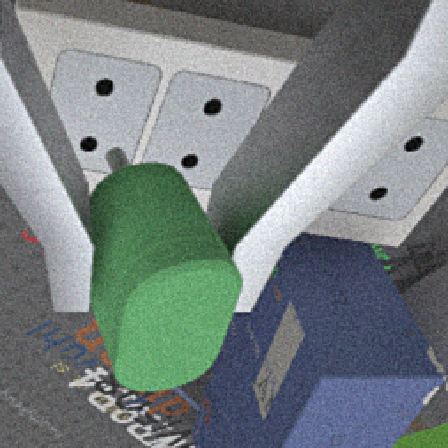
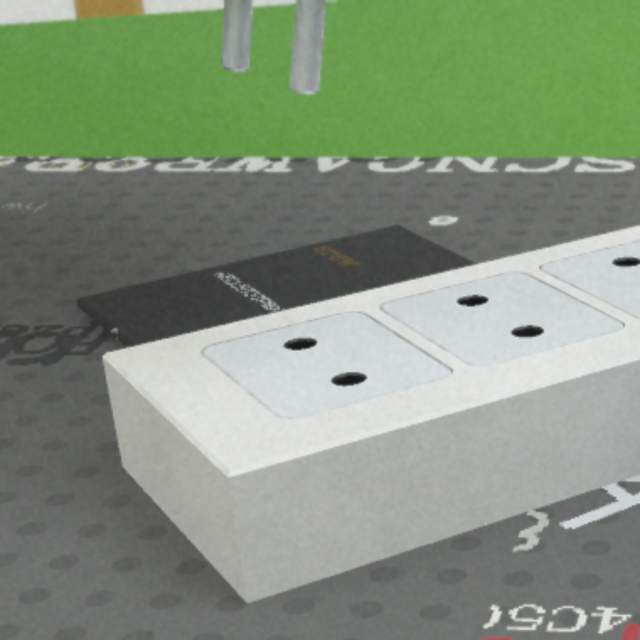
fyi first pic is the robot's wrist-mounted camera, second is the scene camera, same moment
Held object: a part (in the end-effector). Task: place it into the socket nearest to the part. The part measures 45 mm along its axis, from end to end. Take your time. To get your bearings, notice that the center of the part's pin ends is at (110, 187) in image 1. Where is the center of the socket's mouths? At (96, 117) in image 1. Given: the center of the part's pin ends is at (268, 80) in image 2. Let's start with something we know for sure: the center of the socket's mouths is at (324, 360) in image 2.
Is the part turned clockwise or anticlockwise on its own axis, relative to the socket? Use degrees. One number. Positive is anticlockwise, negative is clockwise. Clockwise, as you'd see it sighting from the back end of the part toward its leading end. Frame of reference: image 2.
10.9

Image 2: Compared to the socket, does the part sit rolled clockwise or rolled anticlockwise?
anticlockwise

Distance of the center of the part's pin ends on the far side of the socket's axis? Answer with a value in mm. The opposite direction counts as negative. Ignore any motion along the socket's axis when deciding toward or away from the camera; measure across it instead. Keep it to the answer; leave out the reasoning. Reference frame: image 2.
5.7

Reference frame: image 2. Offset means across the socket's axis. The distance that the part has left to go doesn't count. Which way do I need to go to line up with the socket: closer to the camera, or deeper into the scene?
Closer to the camera.

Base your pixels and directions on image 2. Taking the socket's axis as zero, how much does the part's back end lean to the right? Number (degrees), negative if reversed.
11.0

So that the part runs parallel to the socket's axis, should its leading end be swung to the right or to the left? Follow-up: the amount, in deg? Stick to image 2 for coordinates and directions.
11.0° right

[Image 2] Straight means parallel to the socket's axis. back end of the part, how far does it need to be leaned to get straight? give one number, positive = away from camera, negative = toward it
-4.2°
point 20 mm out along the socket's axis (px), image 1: (100, 154)
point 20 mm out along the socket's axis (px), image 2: (309, 243)
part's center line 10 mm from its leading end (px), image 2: (272, 13)
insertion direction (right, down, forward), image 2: [0.04, 0.90, 0.43]
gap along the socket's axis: 44.6 mm
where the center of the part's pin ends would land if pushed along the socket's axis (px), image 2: (302, 350)
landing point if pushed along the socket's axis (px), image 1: (98, 96)
